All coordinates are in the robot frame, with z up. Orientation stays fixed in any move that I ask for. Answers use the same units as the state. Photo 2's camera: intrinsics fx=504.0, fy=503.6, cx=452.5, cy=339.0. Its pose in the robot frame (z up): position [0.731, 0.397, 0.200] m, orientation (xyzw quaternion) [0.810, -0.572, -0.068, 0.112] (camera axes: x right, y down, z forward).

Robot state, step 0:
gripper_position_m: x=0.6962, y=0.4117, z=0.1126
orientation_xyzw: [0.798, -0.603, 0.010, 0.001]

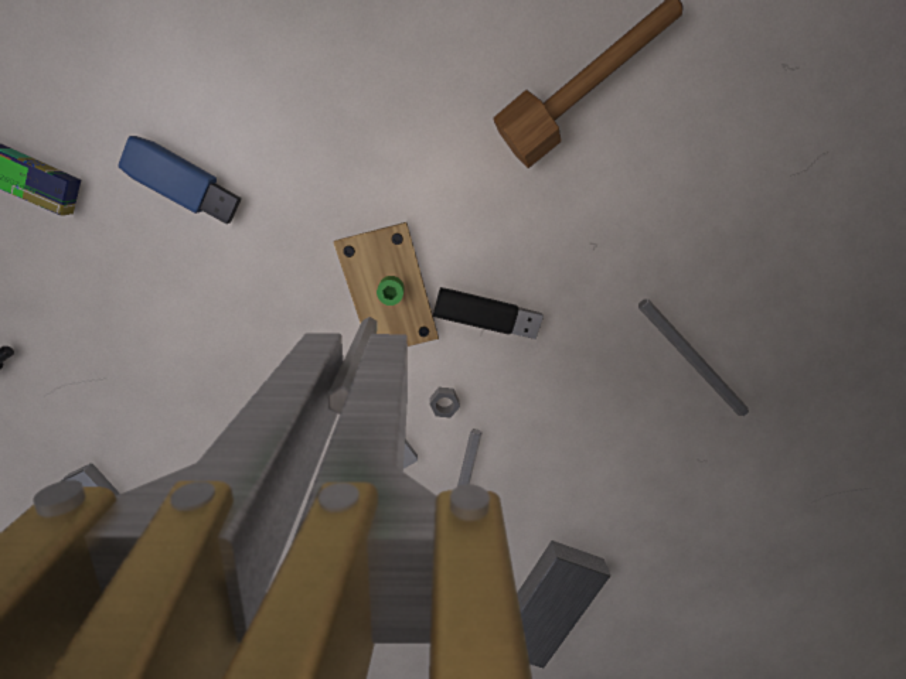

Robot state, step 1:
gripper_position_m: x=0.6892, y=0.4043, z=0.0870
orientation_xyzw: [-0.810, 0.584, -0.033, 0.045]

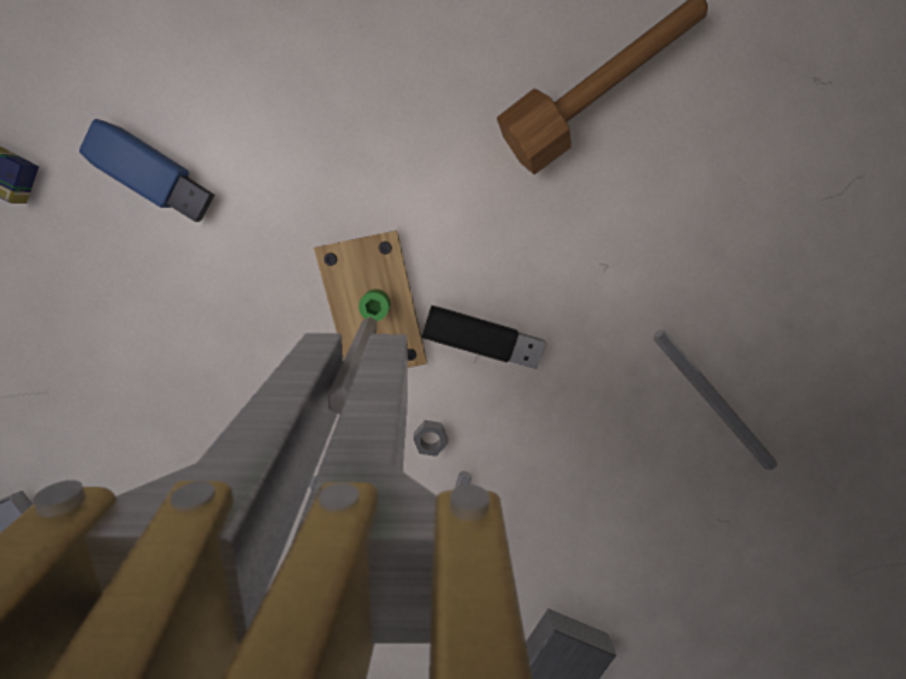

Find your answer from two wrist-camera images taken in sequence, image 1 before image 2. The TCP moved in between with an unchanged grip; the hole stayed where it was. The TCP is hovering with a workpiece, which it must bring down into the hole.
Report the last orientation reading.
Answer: [-0.810, 0.584, -0.033, 0.045]
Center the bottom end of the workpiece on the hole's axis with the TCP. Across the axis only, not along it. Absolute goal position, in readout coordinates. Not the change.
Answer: x=0.6918, y=0.4061, z=0.0870
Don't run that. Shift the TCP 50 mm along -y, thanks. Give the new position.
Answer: x=0.6892, y=0.3543, z=0.0870
